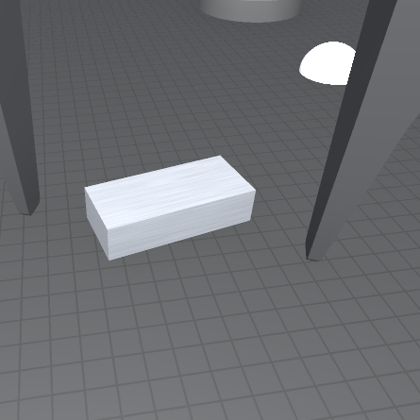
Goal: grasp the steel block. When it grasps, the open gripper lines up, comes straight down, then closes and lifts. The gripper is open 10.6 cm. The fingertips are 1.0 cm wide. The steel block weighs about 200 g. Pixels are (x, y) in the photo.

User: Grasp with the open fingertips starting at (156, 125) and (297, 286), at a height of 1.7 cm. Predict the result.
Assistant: The fingers miss it, and close on air.
